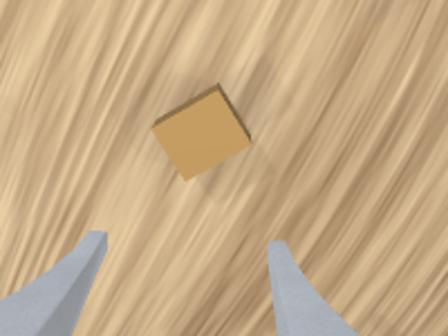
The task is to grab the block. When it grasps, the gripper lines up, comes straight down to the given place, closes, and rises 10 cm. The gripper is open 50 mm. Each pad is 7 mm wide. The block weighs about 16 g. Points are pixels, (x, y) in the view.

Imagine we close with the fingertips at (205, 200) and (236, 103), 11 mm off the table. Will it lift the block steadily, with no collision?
No
